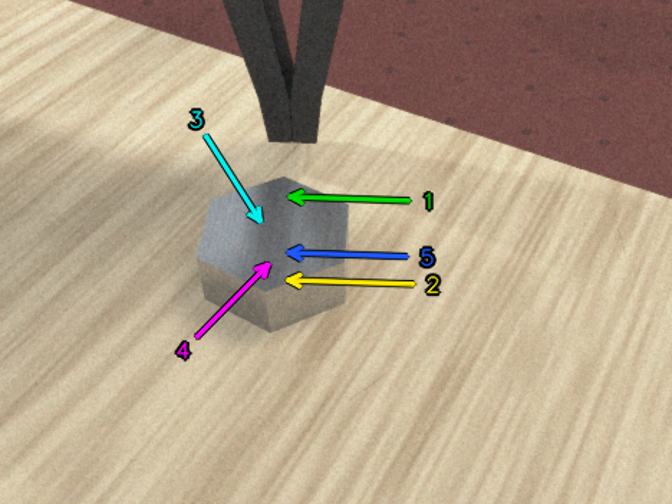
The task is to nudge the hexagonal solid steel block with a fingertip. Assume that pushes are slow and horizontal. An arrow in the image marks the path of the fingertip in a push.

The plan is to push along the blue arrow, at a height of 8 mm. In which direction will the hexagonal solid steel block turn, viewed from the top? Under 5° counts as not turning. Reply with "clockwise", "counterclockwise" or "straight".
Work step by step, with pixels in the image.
The push goes from (406, 256) to (289, 252).
In the image, it goes mostly left.
The center of mass is at (277, 251).
The push's line passes through the center of mass.
Pushing left, through the center of mass, slides it with almost no turn.
Answer: straight
